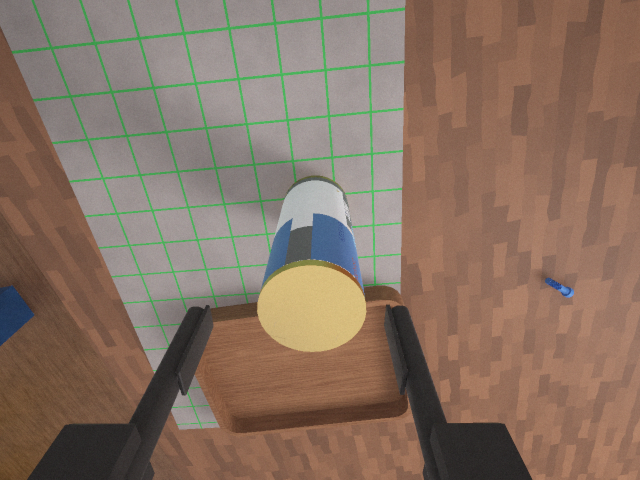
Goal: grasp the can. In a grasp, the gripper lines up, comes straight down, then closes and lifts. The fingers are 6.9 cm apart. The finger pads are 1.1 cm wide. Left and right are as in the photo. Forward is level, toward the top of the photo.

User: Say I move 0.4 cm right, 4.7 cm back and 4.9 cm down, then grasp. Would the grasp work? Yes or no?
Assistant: No

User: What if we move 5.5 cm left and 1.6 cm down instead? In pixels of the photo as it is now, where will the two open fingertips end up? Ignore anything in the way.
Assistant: (97, 291) and (254, 290)

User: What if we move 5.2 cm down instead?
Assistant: (239, 251) and (369, 250)

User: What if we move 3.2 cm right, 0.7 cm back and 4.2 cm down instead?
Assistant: (297, 273) and (432, 272)

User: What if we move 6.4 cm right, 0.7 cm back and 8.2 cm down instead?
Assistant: (353, 237) and (465, 236)

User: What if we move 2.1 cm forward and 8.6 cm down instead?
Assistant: (247, 192) and (364, 191)

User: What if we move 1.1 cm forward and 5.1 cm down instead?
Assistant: (236, 232) and (370, 232)

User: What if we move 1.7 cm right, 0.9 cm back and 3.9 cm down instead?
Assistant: (268, 279) and (404, 278)

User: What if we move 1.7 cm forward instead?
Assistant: (205, 280) and (388, 279)
